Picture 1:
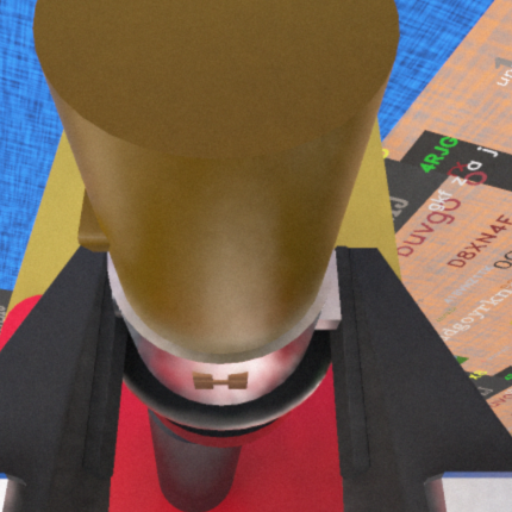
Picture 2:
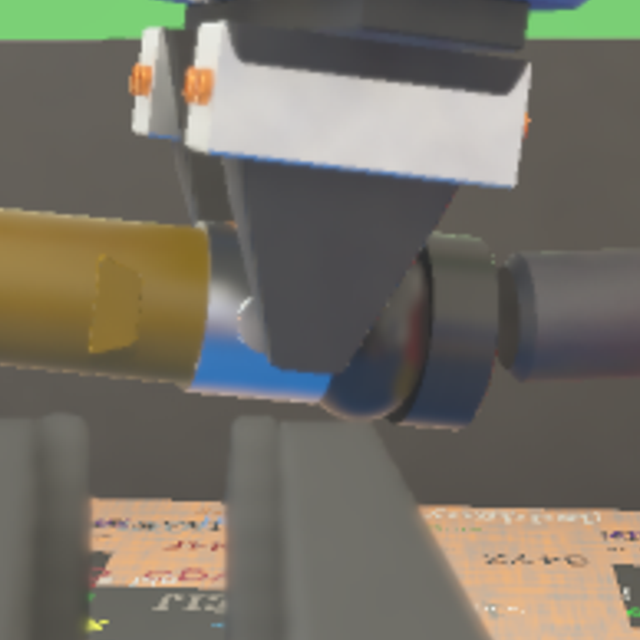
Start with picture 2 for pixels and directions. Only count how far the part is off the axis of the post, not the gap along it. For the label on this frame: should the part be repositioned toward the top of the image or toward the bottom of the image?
Top
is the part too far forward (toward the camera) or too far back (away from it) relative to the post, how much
too far back, 4 mm
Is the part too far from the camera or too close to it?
Too far from the camera, by 4 mm.
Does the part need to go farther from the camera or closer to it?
Closer to the camera, by 4 mm.
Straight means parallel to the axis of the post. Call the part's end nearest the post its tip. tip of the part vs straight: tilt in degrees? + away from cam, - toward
+4.0°
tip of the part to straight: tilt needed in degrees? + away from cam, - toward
-4.0°
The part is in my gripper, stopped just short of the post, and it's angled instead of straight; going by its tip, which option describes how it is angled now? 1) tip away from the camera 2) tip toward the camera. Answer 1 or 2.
1
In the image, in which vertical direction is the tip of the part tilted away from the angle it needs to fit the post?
Down
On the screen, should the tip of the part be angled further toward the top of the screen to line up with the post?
Yes
